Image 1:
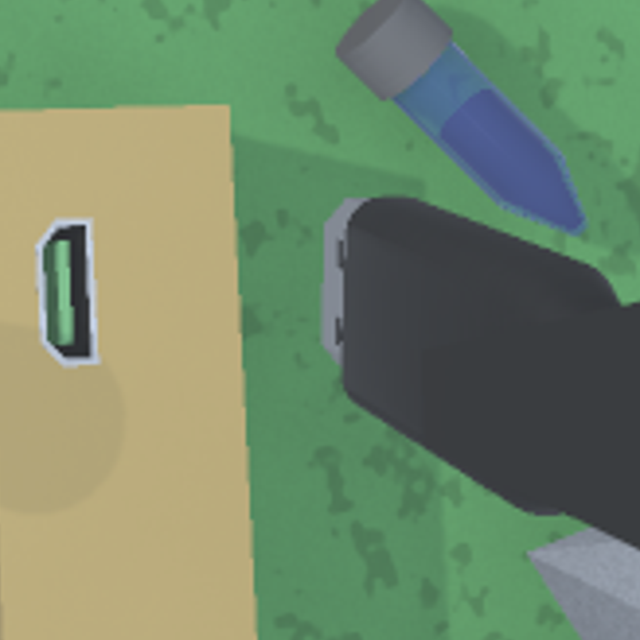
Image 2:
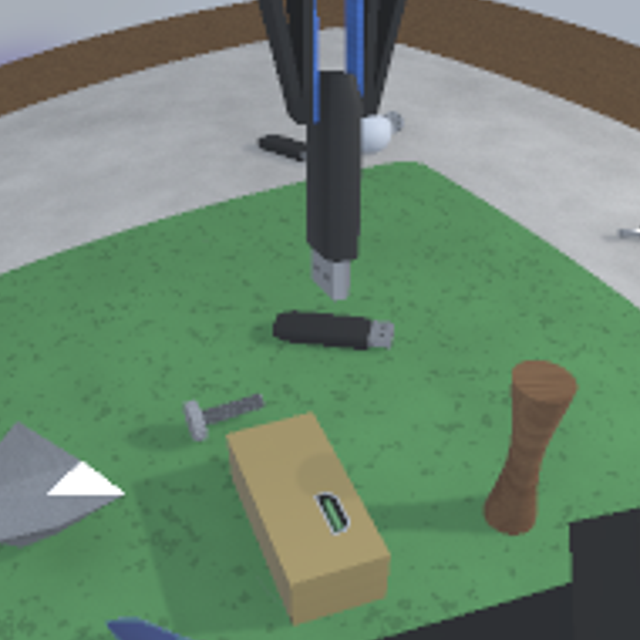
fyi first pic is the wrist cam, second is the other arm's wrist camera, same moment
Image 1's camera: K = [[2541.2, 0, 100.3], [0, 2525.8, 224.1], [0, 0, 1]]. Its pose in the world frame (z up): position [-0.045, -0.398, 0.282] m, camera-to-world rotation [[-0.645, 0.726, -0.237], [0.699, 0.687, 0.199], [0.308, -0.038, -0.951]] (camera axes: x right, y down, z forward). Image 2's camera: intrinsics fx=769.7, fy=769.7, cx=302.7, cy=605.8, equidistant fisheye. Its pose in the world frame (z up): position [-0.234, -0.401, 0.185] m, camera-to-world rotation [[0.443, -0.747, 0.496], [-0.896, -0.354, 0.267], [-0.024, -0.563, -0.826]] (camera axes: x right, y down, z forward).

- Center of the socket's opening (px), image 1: (66, 292)
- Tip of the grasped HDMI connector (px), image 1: (348, 283)
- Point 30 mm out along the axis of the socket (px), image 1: (158, 288)
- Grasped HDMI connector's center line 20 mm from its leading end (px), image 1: (437, 328)
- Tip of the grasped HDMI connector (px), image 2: (331, 289)
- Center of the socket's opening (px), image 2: (333, 512)
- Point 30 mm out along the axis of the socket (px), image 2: (334, 434)
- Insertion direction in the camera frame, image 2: [0.02, 0.56, 0.83]
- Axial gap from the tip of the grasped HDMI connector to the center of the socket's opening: 74 mm
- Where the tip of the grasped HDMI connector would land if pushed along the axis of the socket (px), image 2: (330, 512)
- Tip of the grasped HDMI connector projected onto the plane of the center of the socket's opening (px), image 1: (74, 293)

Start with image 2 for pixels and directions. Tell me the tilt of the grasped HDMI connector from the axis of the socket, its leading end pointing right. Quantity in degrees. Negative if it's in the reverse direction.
-1

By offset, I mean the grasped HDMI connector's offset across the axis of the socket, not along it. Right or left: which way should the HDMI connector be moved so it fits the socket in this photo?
right

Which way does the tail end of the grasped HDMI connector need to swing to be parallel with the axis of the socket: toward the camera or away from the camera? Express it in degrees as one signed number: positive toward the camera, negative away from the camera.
11

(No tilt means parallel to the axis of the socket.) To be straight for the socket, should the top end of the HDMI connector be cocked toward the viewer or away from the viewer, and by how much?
Toward the viewer, 11°

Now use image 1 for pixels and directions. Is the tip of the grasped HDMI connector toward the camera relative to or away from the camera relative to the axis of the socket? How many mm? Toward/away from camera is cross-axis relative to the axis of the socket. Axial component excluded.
Away, 1 mm
